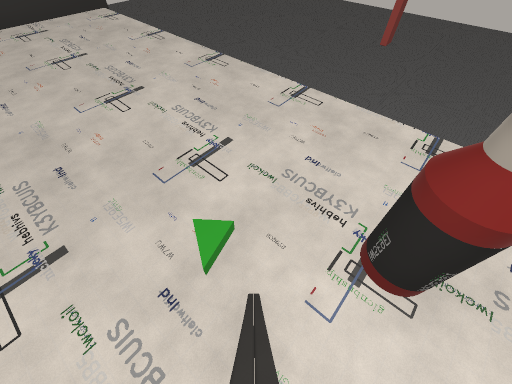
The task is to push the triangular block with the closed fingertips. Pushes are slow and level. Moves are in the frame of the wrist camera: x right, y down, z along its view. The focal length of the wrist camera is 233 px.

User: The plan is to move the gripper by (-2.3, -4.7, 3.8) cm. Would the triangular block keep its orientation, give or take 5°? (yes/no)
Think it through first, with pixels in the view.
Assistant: The push goes from (253, 296) to (228, 225).
In the view, it goes mostly up.
The center of mass is at (211, 238).
The push's line passes right of the center of mass.
Pushing up, right of the center of mass, turns it counterclockwise.
Answer: no

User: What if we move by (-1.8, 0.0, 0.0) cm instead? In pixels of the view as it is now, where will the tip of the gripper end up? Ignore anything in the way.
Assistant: (229, 296)
